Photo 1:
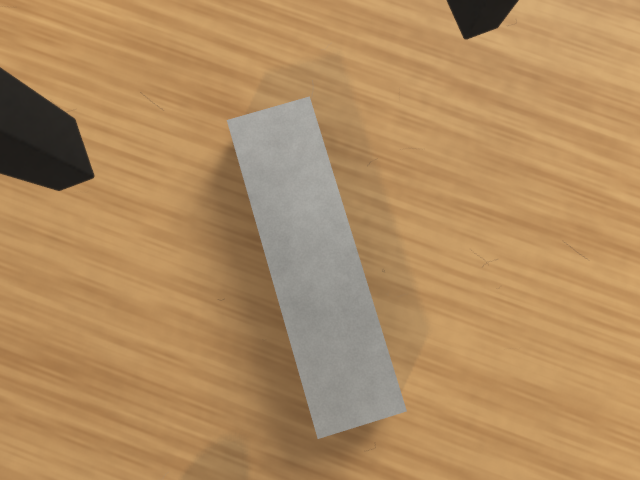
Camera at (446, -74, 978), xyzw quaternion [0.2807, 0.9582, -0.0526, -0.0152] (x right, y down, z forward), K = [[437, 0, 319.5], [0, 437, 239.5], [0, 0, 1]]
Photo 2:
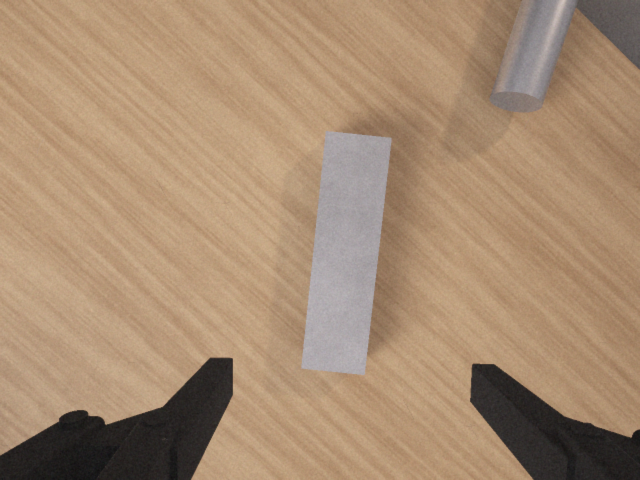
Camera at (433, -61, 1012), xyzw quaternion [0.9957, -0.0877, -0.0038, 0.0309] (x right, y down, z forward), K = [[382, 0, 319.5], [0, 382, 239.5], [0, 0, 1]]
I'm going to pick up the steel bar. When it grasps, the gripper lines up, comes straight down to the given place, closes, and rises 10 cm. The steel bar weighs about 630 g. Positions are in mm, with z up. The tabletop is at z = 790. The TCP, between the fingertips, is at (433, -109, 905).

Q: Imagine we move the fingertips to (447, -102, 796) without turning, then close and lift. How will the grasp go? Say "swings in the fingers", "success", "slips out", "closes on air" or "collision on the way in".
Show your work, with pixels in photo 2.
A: Open fingertips: (298, 280) and (418, 283)
Their height above the table: 6 mm
Way in: clear.
The fingers overlap it by 12 mm from their tips.
Width at the pads: 34 mm
Once gripped, the pads press on it head-on.
Weight: about 630 g
Center of mass: (344, 253), 16 mm horizontally from the middle of where it's gripped
The pads can hold that.
Answer: success
